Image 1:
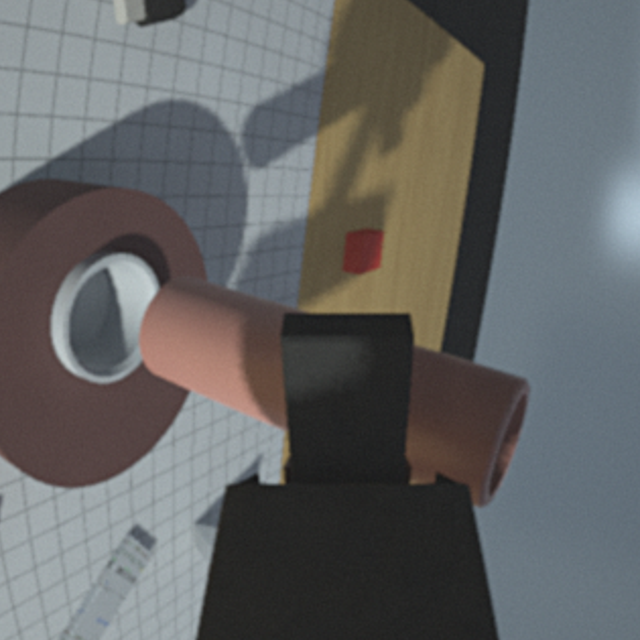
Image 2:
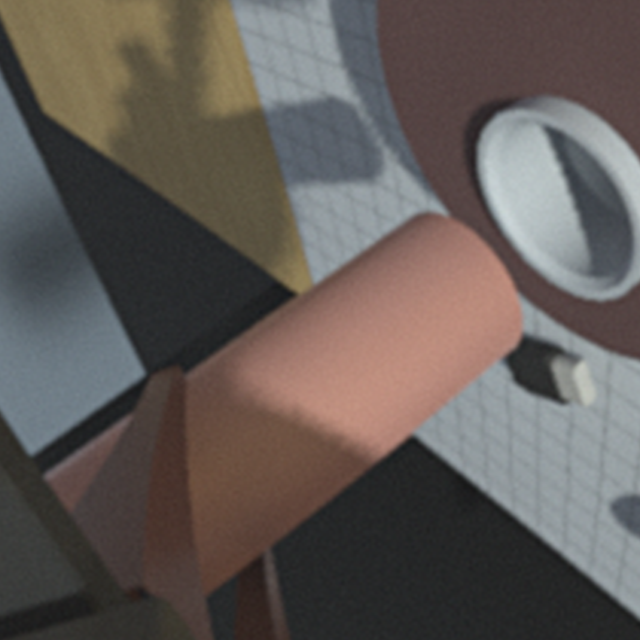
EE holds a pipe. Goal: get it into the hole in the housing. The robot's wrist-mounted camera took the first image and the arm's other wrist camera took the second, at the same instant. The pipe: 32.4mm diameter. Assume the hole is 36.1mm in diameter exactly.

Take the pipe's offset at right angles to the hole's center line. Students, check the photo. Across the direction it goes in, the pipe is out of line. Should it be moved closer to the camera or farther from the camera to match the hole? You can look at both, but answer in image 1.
Closer

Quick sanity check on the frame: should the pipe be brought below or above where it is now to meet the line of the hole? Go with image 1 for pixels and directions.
Below

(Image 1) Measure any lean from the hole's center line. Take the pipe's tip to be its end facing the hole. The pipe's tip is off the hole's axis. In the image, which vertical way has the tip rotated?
Up
